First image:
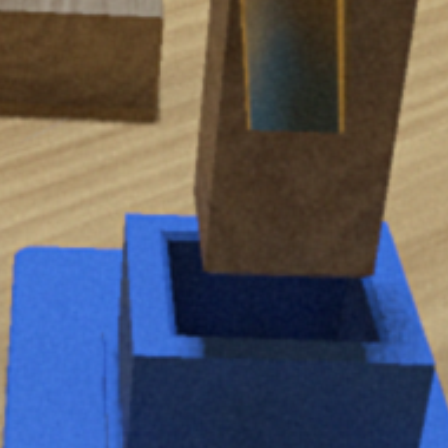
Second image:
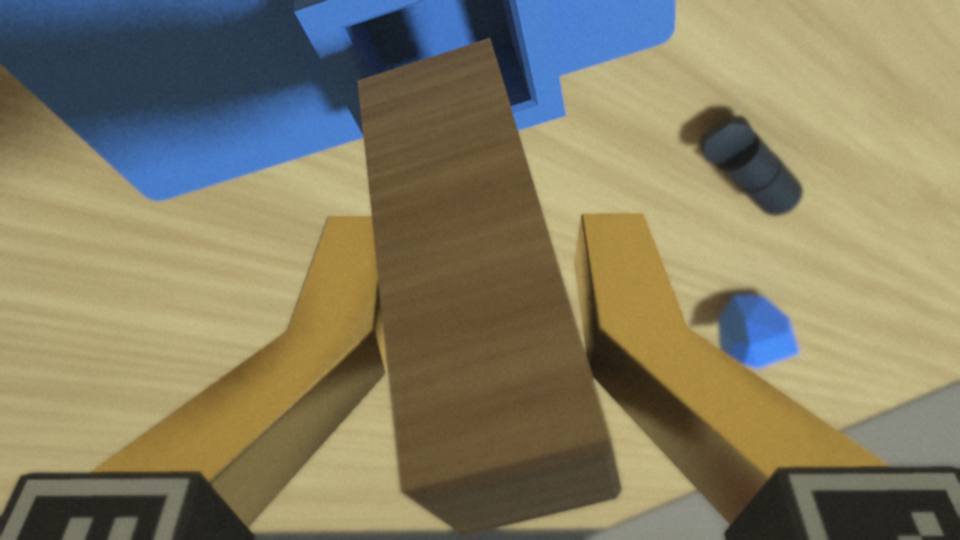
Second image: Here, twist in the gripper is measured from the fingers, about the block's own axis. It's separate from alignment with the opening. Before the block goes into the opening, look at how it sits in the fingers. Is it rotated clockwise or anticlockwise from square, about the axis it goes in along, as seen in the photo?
It's rotated anticlockwise from square.
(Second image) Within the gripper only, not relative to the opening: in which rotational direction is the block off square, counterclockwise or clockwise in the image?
Counterclockwise
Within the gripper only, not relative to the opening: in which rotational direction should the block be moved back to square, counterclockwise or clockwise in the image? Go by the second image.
Clockwise
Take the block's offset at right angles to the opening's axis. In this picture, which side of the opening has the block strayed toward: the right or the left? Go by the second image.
It has strayed toward the left.
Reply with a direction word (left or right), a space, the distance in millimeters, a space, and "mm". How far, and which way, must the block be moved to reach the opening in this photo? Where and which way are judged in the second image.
right 2 mm
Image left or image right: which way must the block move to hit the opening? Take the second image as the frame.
Image right
